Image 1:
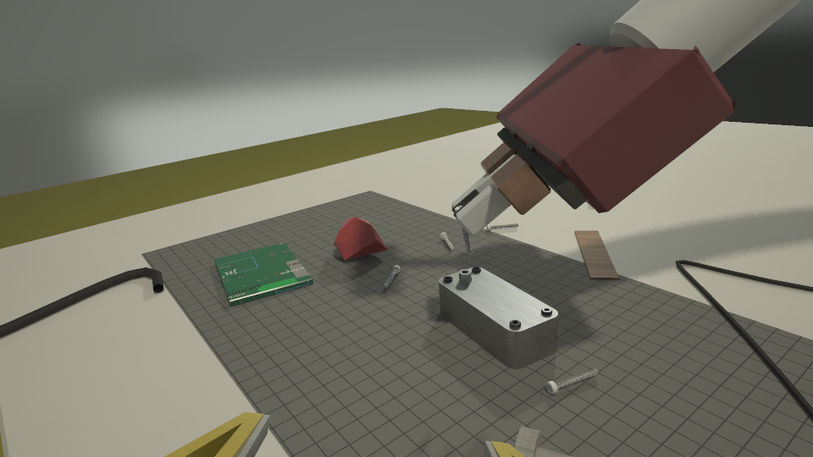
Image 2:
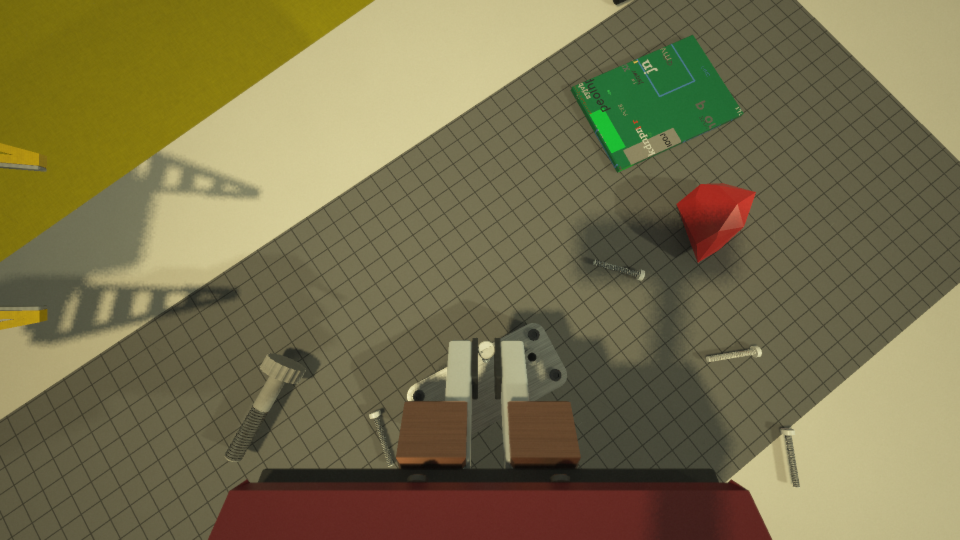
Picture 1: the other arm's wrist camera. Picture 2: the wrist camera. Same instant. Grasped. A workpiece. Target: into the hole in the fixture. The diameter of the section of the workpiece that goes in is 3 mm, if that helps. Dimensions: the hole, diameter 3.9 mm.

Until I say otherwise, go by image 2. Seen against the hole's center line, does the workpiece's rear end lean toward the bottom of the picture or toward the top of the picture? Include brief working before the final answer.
Tip at (485,359)
20 mm back along its center line: (486,352)
If it were straight, that would be at (486,361)
The difference has a component of 9.5 px toward the top of the picture
At about 2.99 px/mm, that's 9.5 / 2.99 = 3.2 mm
Its rear end leans asin(3.2 / 20) = 9° that way, so its tip points toward the bottom of the picture
=> Up
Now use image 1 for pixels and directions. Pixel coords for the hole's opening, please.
(465,271)
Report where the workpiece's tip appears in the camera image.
(469,253)
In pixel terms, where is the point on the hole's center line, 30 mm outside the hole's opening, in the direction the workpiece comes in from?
(463,222)
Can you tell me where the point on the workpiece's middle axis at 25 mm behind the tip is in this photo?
(460,209)
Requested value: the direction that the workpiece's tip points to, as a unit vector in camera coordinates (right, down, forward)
[0.23, 0.90, 0.36]
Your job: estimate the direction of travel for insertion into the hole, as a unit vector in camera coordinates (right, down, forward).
[0.07, 0.93, 0.36]
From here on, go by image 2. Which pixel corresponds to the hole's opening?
(532,357)
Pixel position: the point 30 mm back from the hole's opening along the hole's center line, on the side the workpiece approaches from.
(542,359)
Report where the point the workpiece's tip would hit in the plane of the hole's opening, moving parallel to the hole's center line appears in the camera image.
(485,357)
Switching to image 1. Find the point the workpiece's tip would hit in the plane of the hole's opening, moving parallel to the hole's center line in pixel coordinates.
(470,288)
